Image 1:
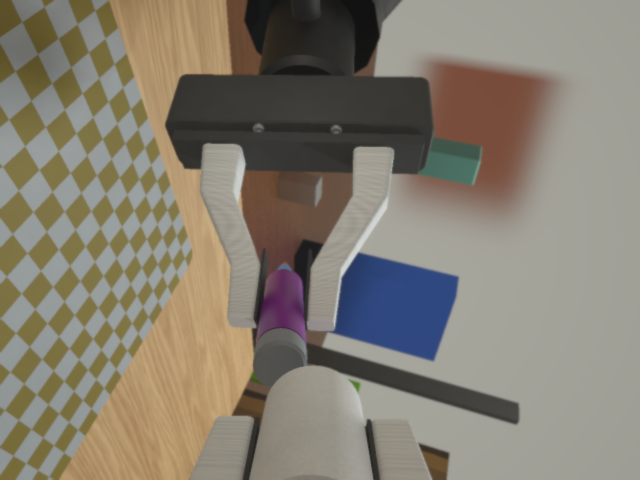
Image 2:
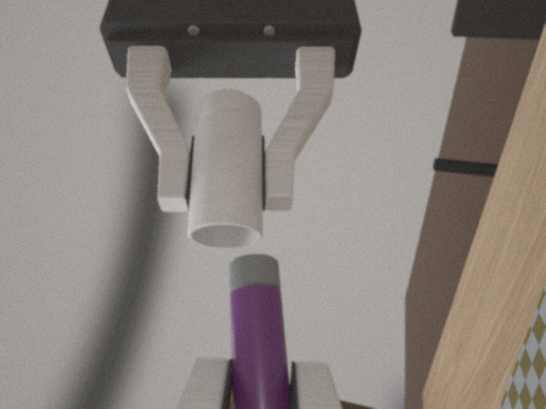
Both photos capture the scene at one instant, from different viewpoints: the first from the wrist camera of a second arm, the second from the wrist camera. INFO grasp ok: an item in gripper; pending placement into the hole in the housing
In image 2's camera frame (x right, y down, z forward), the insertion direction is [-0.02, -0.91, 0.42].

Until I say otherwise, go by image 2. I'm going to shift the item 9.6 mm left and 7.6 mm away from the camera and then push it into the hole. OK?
Not yet. Swing the item's back end 3° left and 4° away from the camera, pivoting on its leading end. Then make that move, and guide it straight in.

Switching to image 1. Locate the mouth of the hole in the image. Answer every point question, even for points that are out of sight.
[313, 409]

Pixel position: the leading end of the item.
[279, 366]

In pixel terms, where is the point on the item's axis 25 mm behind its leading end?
[281, 330]

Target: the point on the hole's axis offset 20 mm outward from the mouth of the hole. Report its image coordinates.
[314, 376]

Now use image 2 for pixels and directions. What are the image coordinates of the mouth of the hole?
[225, 237]

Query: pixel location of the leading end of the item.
[253, 262]

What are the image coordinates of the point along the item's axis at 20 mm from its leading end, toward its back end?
[257, 324]

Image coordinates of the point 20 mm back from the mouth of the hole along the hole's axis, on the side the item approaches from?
[223, 294]

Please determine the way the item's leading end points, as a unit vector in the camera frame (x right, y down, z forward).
[-0.08, -0.87, 0.48]

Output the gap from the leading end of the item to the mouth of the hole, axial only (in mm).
11.3

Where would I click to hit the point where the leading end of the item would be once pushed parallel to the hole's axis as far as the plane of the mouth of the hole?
[253, 229]

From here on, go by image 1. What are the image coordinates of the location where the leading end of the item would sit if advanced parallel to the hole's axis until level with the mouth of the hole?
[276, 385]
